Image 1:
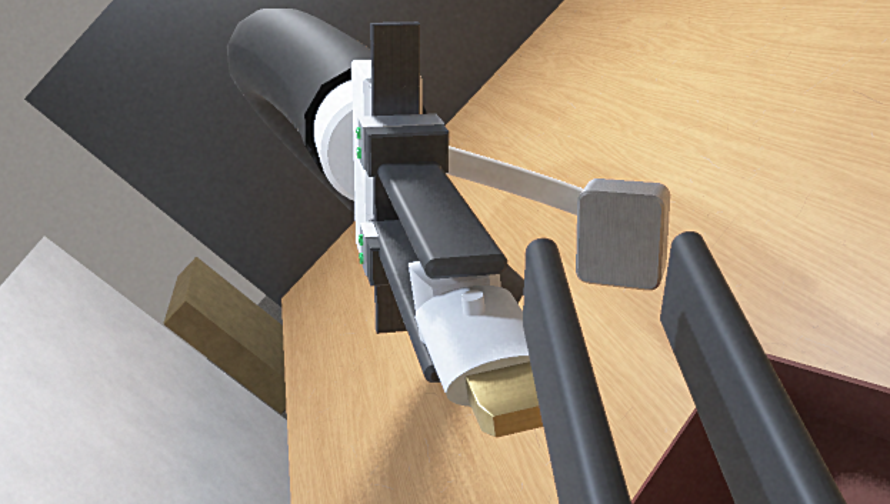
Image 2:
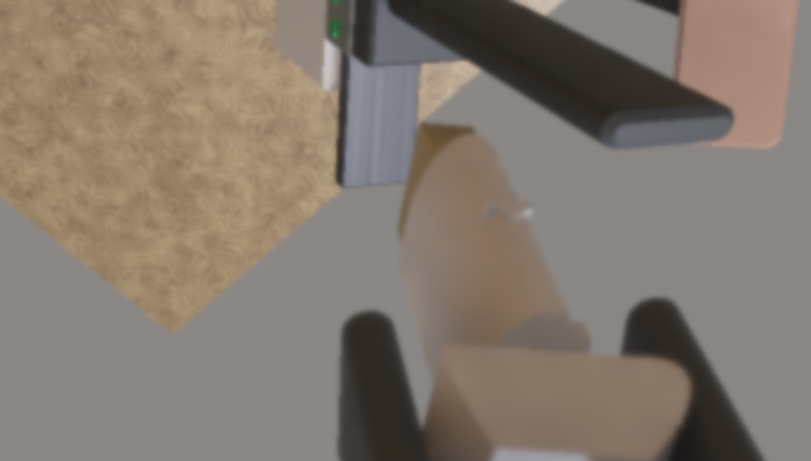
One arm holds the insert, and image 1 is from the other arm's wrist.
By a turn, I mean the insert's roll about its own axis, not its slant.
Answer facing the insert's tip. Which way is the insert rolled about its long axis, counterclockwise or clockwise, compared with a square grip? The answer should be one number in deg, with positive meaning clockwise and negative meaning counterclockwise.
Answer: -8

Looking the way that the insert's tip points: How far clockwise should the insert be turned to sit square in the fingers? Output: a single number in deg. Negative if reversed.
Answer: -8

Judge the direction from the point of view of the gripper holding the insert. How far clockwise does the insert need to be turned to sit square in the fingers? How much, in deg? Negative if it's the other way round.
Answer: -8

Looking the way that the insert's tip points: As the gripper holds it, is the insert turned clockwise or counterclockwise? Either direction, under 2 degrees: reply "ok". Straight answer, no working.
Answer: Clockwise
